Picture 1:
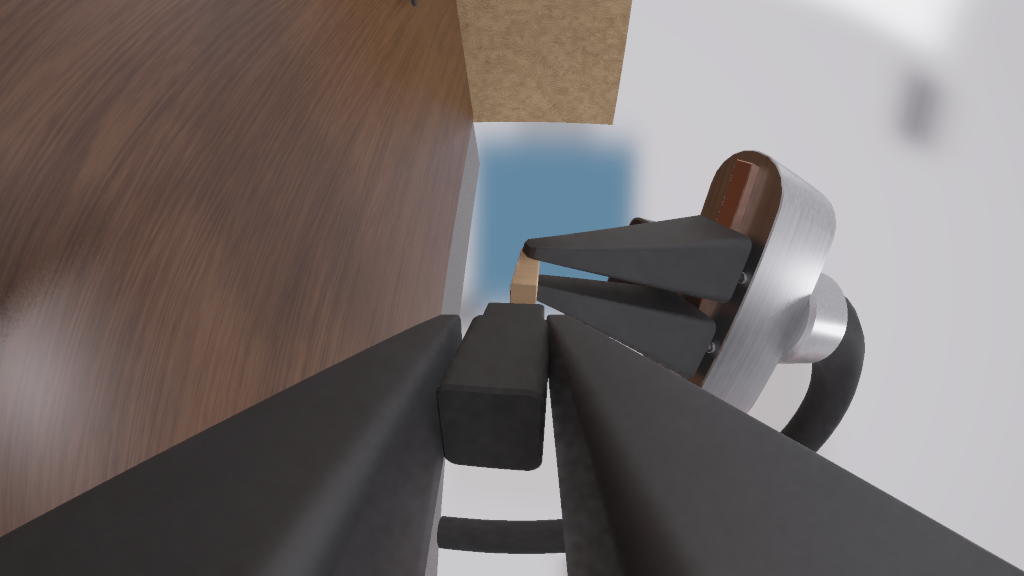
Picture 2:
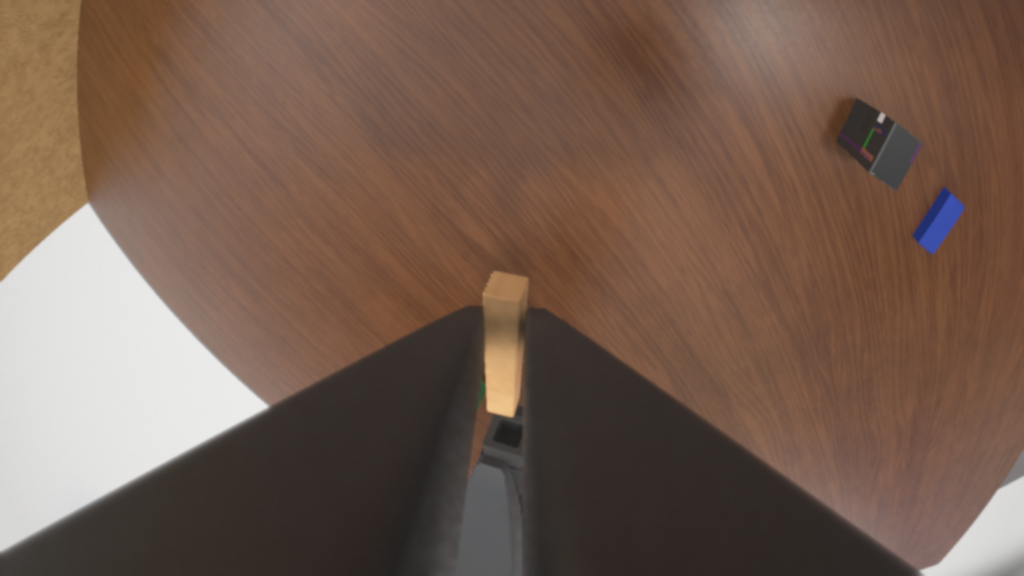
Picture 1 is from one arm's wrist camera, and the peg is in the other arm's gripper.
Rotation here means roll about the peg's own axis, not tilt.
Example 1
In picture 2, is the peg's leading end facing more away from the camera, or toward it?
Away
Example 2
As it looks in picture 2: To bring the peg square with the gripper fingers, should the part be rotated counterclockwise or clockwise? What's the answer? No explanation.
Counterclockwise
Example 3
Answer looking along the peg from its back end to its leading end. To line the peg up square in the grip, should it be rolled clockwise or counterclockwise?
Counterclockwise
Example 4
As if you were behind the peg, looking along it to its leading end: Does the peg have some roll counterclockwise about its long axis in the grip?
No
